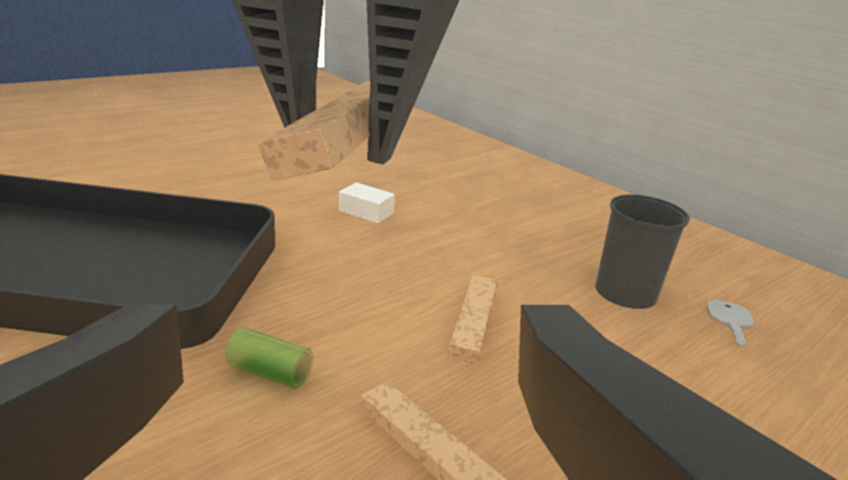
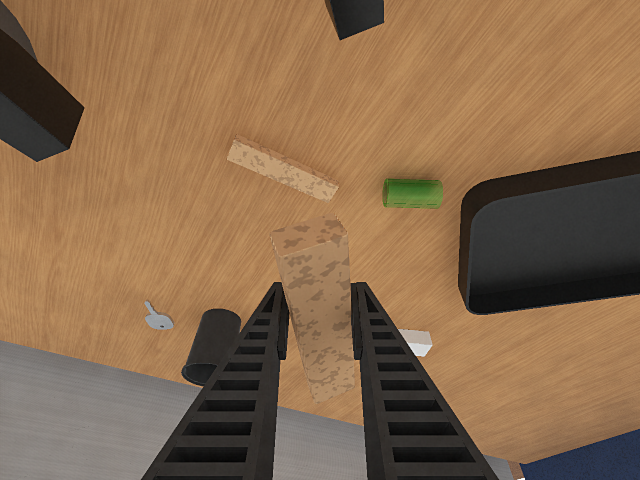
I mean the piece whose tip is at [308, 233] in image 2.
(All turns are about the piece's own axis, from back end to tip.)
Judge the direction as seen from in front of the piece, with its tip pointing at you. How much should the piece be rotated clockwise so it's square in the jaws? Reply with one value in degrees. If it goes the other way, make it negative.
20.8
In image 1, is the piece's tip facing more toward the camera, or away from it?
toward
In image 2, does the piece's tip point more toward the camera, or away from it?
toward
